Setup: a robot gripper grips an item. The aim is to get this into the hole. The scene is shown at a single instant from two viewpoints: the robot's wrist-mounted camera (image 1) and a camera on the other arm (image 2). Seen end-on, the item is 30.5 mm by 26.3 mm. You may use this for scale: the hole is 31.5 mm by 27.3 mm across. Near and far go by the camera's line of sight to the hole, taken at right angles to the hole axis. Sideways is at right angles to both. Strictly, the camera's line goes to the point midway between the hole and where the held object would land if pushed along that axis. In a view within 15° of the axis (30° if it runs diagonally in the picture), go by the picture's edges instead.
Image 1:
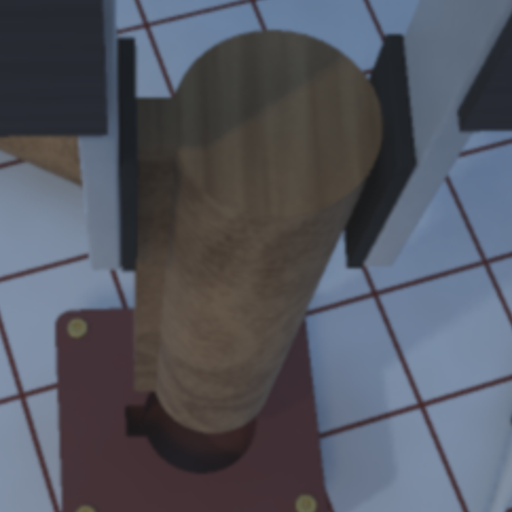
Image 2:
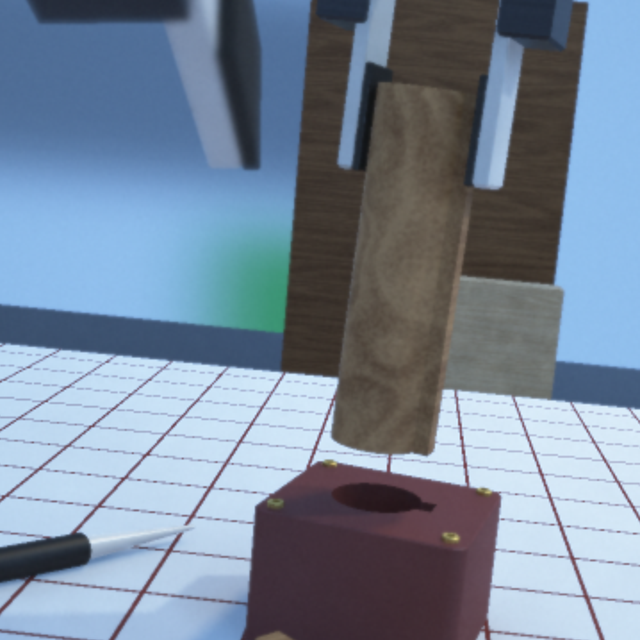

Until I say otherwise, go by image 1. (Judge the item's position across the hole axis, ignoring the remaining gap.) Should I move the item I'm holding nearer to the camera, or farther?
I should move it nearer.
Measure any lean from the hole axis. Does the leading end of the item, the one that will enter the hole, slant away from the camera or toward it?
away
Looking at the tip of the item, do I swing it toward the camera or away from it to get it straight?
Toward
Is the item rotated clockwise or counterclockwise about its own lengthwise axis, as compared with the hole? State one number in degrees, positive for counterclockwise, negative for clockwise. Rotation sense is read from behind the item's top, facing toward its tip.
-2
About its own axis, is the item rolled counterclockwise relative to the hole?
No
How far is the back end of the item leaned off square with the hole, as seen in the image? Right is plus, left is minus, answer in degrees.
-2°
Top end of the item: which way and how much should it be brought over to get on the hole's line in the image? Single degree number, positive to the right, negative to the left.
2°
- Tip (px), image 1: (212, 376)
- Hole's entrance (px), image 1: (200, 418)
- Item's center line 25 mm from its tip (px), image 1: (221, 336)
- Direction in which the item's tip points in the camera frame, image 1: [-0.01, 0.27, 0.96]
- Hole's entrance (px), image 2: (376, 497)
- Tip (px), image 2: (374, 441)
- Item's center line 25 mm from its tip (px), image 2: (386, 358)
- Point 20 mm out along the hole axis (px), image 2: (382, 432)
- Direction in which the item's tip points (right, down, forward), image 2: [-0.14, 0.98, 0.16]
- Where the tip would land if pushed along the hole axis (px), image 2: (368, 500)
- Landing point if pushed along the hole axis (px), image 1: (203, 400)
